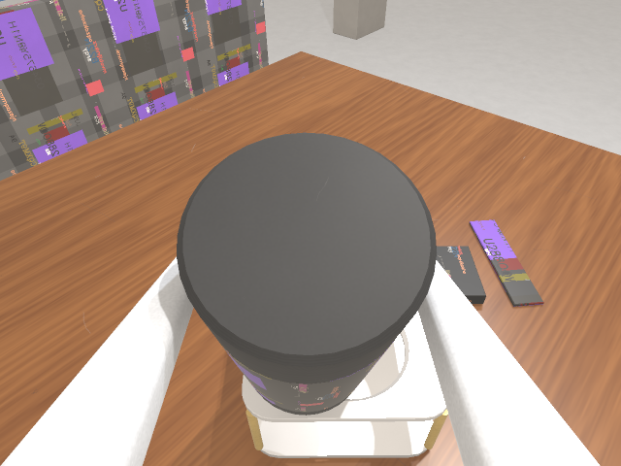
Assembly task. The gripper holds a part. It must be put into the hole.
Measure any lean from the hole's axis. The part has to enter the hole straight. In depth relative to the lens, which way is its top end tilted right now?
Toward the lens

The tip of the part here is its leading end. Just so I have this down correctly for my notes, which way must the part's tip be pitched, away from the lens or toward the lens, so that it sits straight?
Toward

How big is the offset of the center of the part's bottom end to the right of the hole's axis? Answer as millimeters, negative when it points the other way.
-23

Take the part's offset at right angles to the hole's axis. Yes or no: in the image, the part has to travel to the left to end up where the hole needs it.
No

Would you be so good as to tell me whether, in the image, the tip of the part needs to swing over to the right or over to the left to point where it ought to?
It needs to swing 2° over to the right.

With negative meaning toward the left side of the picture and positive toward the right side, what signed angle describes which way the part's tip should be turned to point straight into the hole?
+2°

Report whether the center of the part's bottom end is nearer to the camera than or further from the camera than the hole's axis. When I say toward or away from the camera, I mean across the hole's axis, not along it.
Nearer
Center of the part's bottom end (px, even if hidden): (305, 350)
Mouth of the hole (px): (347, 342)
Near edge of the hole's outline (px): (347, 397)
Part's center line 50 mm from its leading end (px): (305, 324)
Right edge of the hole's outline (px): (405, 344)
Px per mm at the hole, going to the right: 1.8
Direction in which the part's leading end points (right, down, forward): [0.00, 0.44, 0.90]
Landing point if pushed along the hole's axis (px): (305, 365)
